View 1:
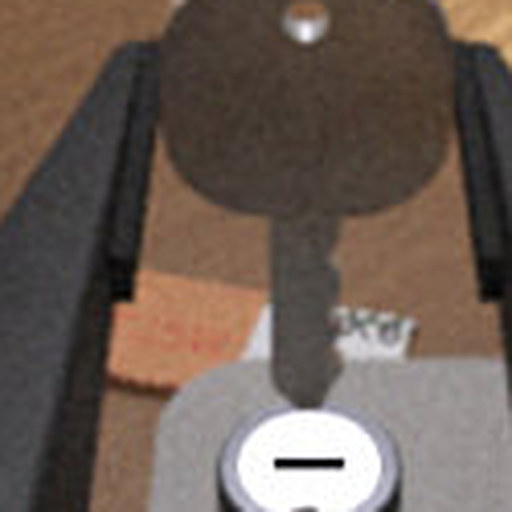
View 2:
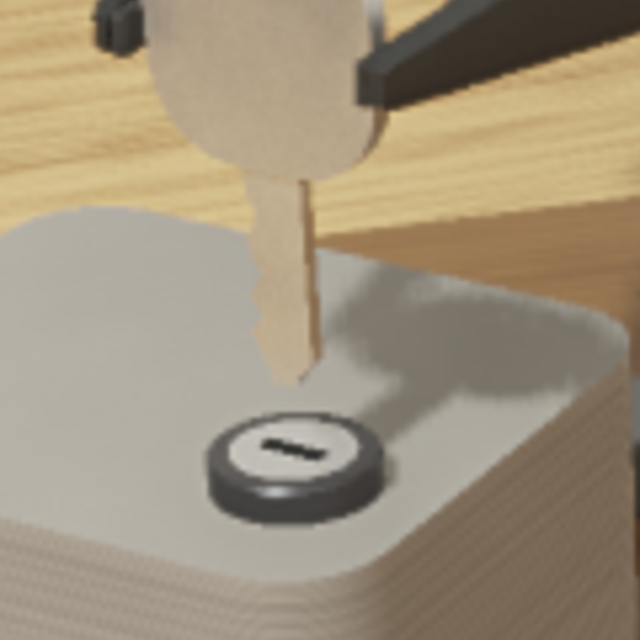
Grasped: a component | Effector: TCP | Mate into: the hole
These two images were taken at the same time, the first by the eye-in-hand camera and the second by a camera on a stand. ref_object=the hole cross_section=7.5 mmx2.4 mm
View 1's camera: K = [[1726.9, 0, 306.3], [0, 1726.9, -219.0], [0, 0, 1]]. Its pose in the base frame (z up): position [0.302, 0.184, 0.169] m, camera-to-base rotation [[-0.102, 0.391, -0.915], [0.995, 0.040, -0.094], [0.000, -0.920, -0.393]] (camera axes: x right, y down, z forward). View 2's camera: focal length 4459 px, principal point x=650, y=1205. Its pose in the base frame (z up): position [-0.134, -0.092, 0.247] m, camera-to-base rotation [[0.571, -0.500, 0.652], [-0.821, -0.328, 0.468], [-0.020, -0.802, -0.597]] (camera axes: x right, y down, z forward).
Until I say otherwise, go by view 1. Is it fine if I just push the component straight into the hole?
Yes. It's lined up and straight, so guide it straight in.
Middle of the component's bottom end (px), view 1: x=309, y=403
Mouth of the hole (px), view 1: x=309, y=463
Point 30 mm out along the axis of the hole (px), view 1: x=309, y=209
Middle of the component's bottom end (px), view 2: x=289, y=381
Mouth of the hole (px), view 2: x=293, y=449
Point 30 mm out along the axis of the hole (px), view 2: x=272, y=170
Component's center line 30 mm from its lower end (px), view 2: x=269, y=96
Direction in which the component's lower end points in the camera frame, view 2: [0.01, 0.80, 0.60]
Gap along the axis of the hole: 8 mm
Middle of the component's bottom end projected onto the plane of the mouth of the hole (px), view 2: x=294, y=449
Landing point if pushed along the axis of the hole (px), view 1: x=308, y=464

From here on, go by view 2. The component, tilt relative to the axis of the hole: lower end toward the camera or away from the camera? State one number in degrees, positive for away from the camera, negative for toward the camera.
0
